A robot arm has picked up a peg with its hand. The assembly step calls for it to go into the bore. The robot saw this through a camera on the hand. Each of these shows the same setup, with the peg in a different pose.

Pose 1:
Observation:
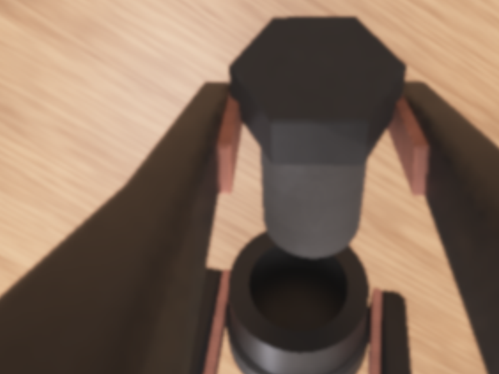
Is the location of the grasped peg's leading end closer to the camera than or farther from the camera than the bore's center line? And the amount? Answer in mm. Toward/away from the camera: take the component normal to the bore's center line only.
4.0 mm farther
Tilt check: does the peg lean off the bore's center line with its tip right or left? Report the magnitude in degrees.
0 deg
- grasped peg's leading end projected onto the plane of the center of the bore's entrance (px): (309, 269)
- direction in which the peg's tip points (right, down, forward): [0.05, 0.73, 0.68]
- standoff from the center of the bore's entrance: 22.4 mm

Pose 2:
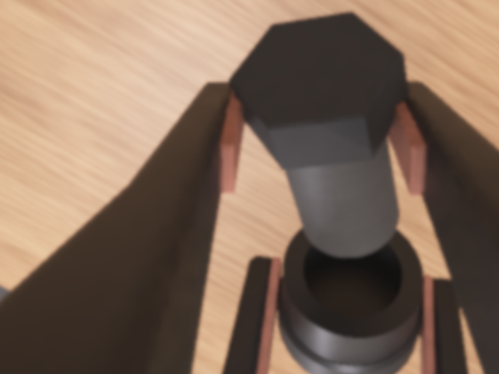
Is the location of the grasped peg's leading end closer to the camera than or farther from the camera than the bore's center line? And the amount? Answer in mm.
0.5 mm farther
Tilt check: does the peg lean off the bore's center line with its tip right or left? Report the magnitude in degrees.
11 deg right
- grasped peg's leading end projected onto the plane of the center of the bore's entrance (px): (344, 267)
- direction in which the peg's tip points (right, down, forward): [0.25, 0.72, 0.65]
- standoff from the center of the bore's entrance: 21.8 mm

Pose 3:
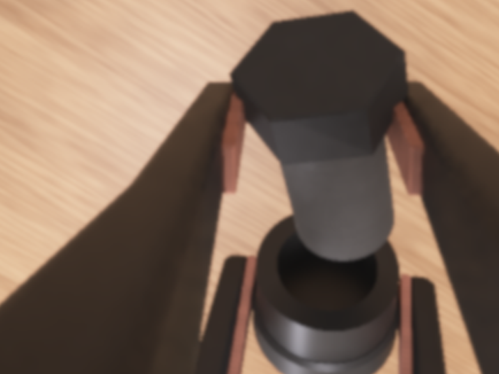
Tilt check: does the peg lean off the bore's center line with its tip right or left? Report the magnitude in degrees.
9 deg right
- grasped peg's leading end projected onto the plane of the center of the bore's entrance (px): (340, 265)
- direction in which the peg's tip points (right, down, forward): [0.21, 0.75, 0.62]
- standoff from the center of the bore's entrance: 17.5 mm

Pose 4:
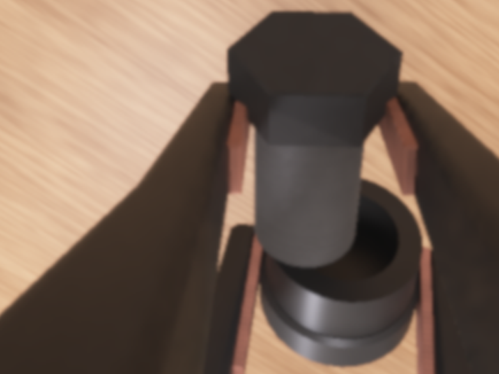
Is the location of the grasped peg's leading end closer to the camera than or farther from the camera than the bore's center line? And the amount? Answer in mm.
2.1 mm closer
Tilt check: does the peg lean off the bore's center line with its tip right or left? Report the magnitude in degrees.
1 deg right
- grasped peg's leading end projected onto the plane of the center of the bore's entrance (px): (303, 235)
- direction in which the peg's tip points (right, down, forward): [0.01, 0.83, 0.55]
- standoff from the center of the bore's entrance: 2.8 mm

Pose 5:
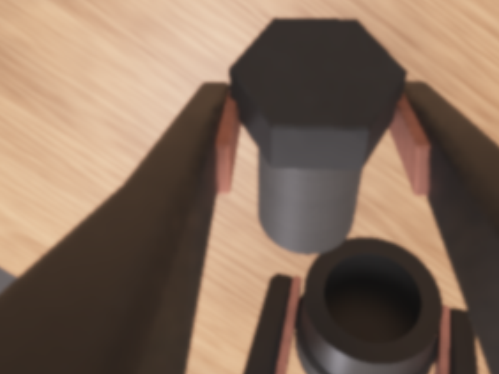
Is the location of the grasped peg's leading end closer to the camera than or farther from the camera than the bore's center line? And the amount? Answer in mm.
0.9 mm farther
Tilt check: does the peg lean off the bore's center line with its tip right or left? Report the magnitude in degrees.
0 deg
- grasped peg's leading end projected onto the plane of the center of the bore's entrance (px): (300, 278)
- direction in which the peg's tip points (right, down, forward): [0.03, 0.71, 0.71]
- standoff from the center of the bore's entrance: 28.3 mm

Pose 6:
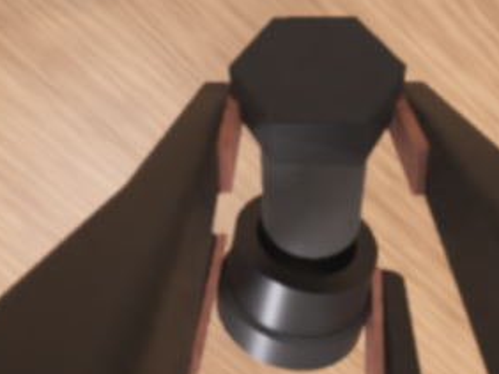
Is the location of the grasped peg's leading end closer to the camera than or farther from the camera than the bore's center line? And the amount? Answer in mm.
2.8 mm closer
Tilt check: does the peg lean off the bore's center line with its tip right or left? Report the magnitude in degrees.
7 deg right
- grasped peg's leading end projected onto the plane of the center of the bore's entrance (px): (303, 244)
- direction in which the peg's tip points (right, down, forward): [0.05, 0.73, 0.68]
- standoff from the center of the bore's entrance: 9.0 mm

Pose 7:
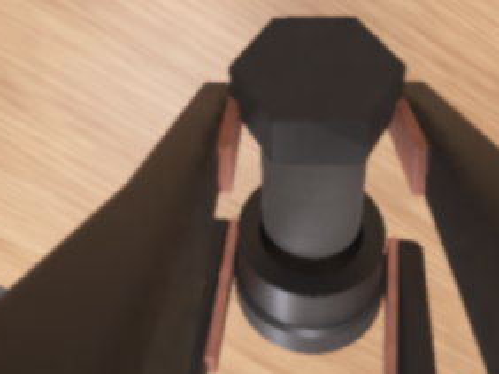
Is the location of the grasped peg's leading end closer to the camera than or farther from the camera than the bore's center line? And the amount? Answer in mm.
0.0 mm
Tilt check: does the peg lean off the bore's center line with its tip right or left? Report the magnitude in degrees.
0 deg
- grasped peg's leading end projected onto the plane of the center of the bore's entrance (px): (310, 228)
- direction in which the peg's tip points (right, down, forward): [0.05, 0.73, 0.68]
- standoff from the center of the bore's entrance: 5.3 mm

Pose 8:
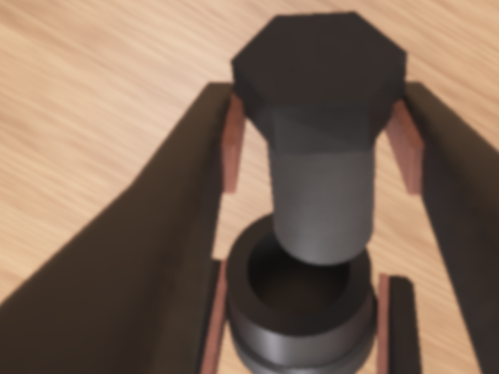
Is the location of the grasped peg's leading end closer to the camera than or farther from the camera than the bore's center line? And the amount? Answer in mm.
2.0 mm farther
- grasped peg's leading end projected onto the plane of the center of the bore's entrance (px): (325, 258)
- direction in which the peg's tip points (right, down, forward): [0.10, 0.80, 0.60]
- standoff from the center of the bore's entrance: 13.5 mm
